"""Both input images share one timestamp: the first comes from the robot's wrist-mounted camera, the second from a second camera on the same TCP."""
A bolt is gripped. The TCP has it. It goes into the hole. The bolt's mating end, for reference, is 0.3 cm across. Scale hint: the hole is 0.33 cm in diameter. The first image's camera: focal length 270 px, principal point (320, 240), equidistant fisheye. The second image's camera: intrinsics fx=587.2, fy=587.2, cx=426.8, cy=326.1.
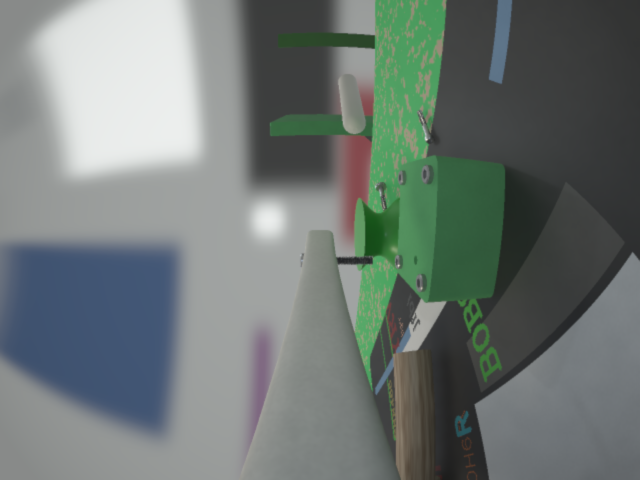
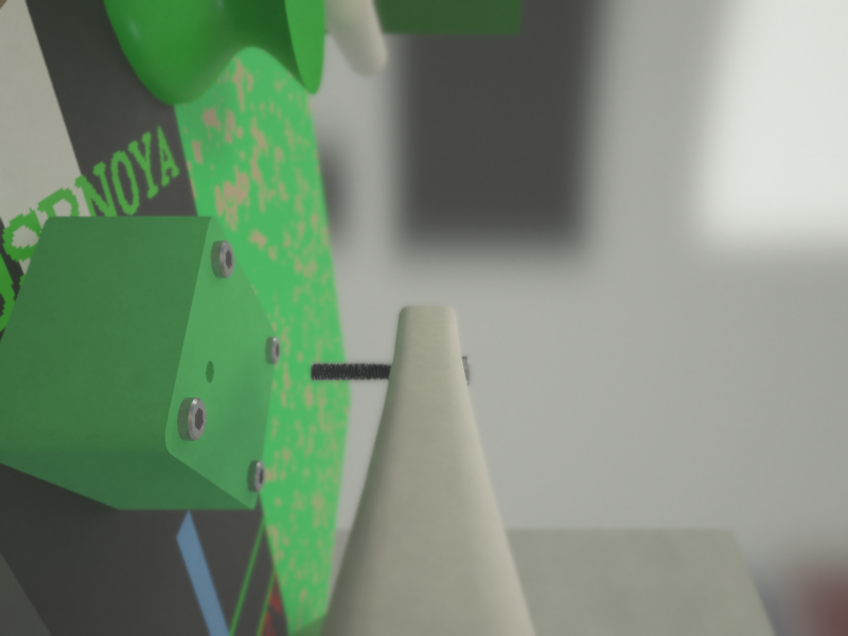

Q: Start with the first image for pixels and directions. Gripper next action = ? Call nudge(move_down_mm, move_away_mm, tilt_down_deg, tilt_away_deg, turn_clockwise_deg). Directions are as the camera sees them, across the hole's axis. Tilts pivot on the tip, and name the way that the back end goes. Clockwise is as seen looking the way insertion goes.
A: nudge(0.1, -0.1, 0, 0, 0)
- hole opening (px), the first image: (415, 260)
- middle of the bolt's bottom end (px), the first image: (372, 260)
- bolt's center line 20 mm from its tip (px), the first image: (311, 260)
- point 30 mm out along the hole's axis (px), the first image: (328, 260)
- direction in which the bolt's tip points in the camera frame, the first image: [1.00, 0.00, 0.00]
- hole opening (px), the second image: (209, 372)
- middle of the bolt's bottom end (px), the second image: (311, 371)
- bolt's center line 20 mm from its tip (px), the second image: (444, 371)
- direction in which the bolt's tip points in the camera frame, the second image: [-1.00, 0.00, 0.00]
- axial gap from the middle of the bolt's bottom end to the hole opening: 0.0153 m
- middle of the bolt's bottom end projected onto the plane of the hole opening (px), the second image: (210, 371)
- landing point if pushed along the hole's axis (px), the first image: (415, 259)
